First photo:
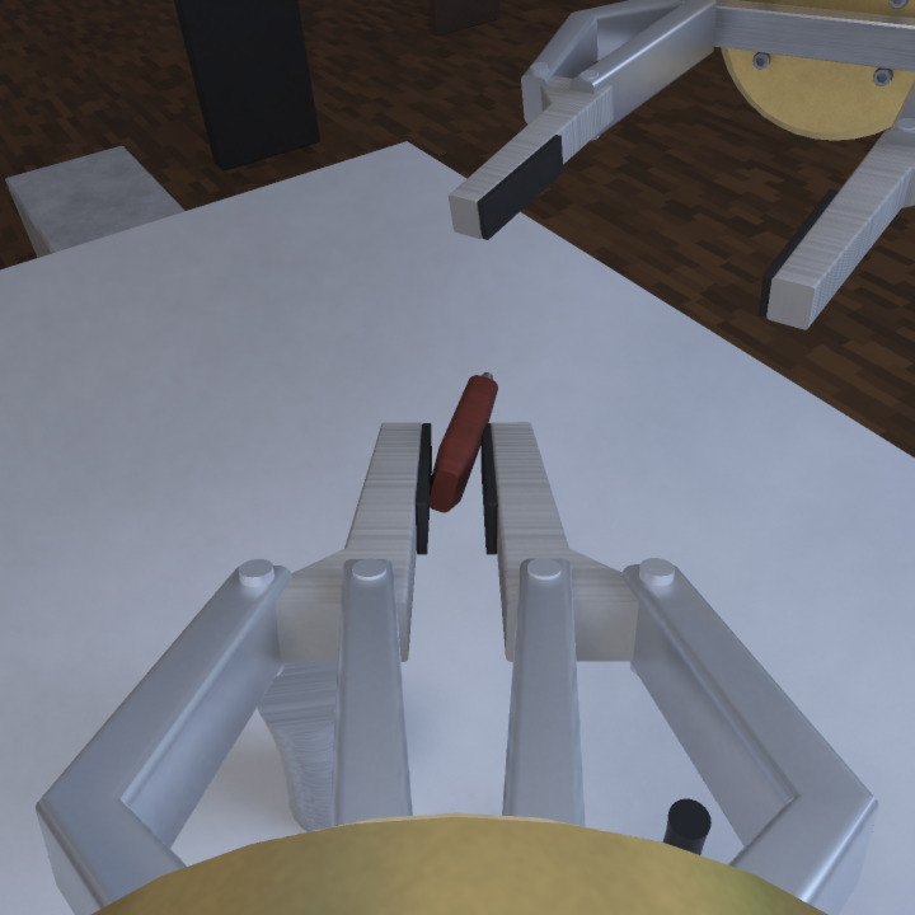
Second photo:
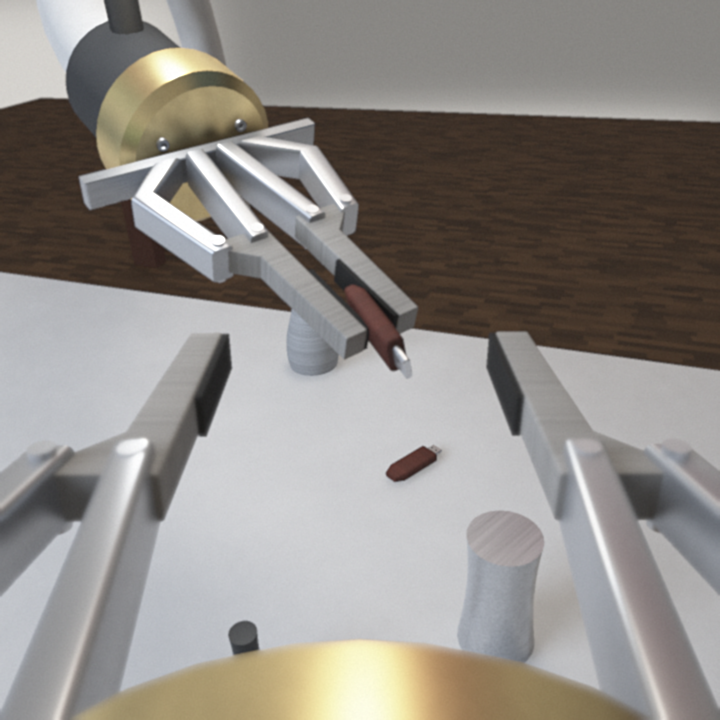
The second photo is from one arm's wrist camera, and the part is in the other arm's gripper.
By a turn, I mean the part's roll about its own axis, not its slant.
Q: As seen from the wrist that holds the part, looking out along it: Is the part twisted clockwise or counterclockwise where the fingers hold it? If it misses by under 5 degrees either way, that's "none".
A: clockwise

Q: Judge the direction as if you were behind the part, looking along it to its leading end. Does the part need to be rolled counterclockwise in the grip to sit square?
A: yes

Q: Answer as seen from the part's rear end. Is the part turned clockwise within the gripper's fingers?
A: yes

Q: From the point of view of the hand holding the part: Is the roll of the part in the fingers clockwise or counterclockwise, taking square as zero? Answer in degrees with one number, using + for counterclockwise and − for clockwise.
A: -12.9
